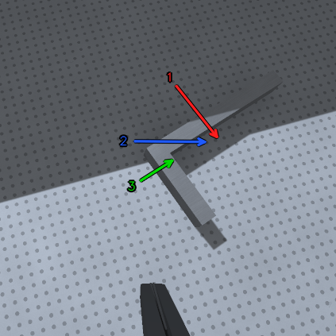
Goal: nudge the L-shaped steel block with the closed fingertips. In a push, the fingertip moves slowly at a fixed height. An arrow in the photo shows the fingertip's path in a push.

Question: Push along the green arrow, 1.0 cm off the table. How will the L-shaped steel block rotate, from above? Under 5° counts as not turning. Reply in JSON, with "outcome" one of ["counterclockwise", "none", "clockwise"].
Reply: {"outcome": "none"}
